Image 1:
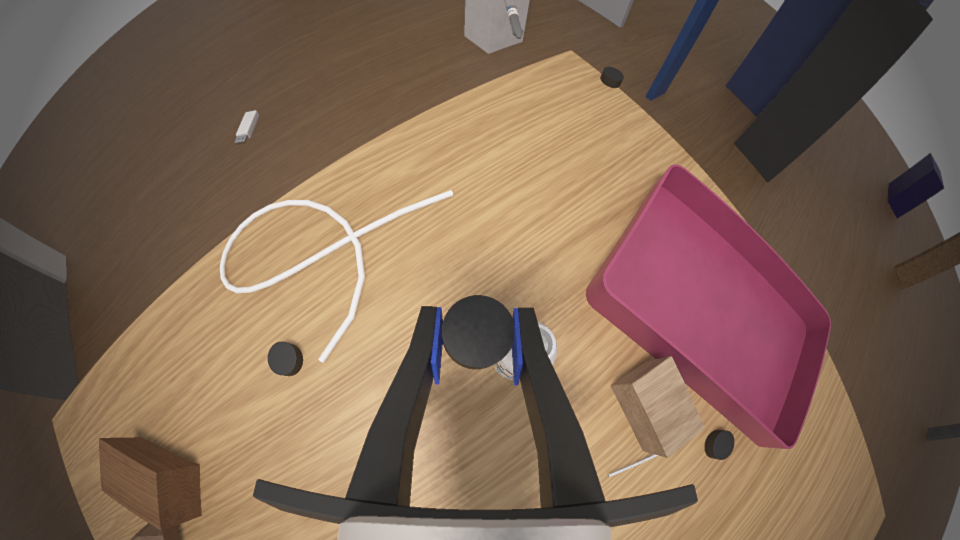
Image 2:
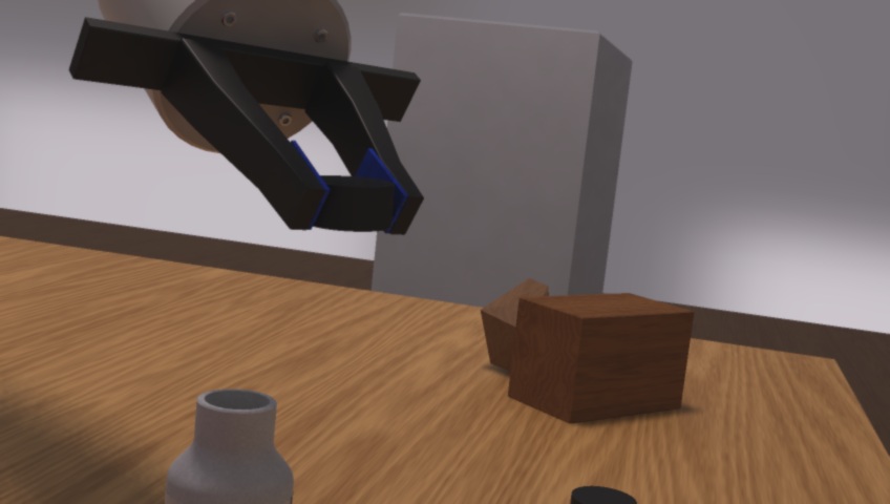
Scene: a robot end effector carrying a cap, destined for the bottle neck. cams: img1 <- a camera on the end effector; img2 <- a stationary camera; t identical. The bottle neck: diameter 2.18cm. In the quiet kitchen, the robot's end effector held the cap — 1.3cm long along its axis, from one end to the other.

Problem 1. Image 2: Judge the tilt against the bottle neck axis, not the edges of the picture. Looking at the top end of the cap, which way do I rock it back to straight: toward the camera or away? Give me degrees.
Away from the camera, 2°
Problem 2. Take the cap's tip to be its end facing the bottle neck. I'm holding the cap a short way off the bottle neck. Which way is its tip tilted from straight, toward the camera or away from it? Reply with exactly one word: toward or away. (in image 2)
away
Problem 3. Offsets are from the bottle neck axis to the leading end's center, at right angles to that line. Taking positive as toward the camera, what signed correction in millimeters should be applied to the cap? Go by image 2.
+21 mm
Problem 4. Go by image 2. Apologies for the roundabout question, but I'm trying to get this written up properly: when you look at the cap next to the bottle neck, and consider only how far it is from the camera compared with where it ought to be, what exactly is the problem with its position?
It's too far from the camera
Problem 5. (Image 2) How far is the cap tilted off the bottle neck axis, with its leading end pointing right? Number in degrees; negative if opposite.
2
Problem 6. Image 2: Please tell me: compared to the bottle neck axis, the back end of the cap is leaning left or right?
Left
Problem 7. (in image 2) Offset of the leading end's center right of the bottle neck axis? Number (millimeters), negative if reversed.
27
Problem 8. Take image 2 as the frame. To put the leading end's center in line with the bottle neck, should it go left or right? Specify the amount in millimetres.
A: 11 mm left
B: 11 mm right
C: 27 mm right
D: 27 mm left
D
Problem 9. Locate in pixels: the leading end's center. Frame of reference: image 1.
[475, 336]
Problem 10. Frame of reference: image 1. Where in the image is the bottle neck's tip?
[536, 343]
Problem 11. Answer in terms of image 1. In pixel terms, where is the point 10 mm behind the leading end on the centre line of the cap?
[478, 331]
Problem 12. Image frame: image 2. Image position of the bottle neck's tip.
[237, 399]
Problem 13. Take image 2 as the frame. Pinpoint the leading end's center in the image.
[347, 224]
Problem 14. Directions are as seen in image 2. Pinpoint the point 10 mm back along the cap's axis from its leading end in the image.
[349, 190]
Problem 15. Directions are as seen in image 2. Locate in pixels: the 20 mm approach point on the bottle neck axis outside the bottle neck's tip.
[242, 328]
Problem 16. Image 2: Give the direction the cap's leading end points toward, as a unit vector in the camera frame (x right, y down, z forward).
[-0.07, 0.98, 0.18]
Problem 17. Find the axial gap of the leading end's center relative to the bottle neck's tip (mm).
48 mm
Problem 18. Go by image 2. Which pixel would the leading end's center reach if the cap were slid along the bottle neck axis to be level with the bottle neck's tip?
[332, 385]
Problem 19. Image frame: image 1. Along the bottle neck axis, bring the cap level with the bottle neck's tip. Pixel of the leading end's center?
[472, 349]
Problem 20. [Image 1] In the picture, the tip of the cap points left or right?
left
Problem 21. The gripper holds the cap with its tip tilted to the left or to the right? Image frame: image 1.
The tip is tilted to the left.
